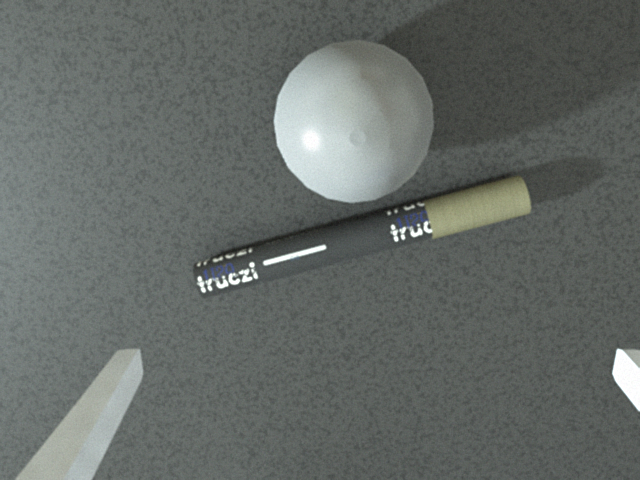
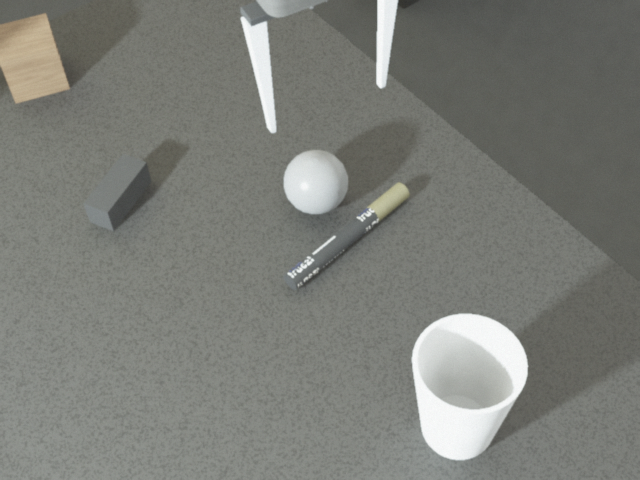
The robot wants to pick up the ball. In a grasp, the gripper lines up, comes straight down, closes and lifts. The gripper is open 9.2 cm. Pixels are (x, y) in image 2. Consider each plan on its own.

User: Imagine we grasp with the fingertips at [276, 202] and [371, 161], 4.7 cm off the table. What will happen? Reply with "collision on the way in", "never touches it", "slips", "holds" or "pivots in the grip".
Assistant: slips

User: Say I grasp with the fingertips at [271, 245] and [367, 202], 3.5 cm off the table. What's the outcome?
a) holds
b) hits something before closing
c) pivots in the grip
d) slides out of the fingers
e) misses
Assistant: e

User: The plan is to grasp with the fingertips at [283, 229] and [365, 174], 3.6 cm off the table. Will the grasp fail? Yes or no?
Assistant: Yes

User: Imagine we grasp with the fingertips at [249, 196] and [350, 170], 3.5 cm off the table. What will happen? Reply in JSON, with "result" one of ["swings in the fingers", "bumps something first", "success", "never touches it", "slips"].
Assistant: {"result": "success"}
